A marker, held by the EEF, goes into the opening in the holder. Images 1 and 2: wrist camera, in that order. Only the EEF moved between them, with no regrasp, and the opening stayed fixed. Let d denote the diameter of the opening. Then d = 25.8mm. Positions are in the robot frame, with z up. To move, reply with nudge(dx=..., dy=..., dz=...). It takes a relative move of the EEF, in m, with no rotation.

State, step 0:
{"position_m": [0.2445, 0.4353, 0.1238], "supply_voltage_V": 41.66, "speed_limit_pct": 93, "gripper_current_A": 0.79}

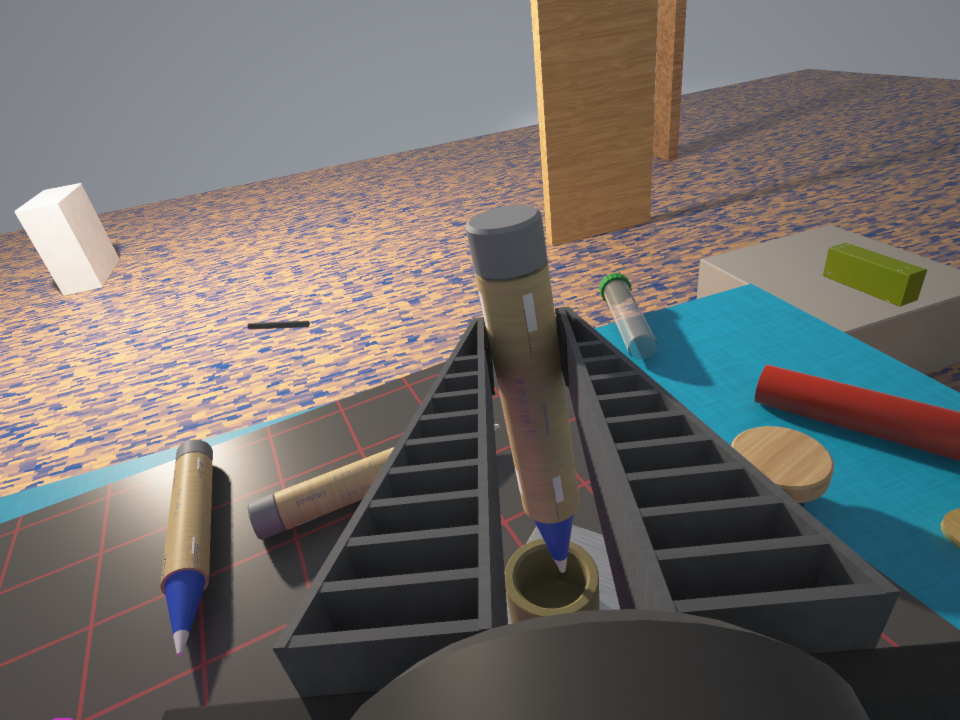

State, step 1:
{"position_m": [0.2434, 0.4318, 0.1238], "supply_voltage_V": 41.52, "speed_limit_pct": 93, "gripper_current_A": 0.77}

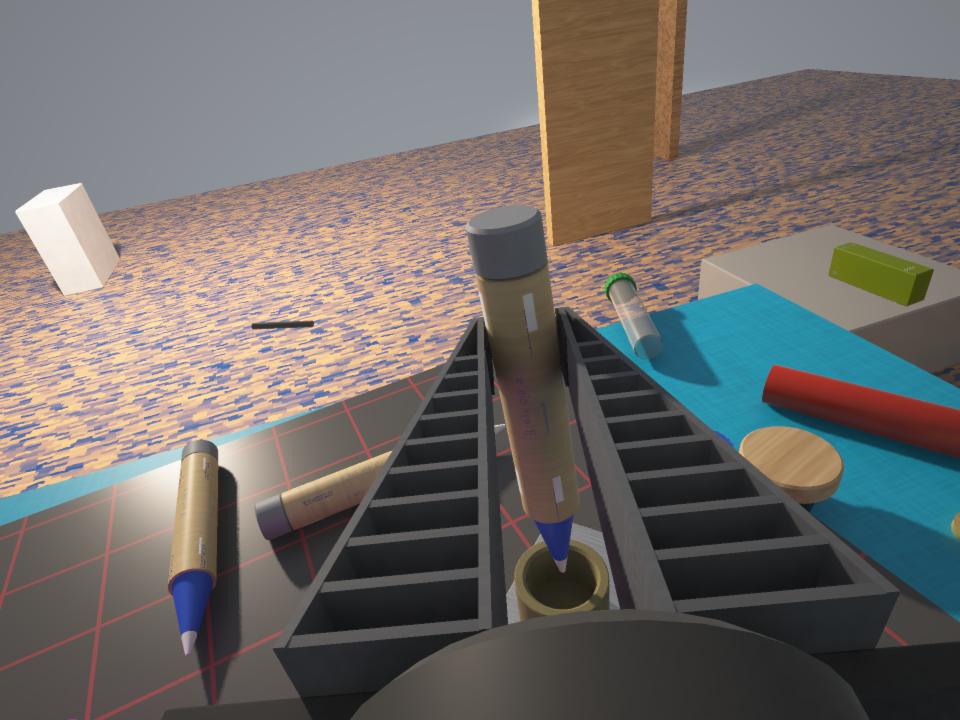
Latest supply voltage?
41.52 V
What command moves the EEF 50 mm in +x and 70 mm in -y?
nudge(dx=0.0500, dy=-0.0700, dz=0.0000)
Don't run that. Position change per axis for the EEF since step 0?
[-0.0011, -0.0035, 0.0000]
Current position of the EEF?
[0.2434, 0.4318, 0.1238]
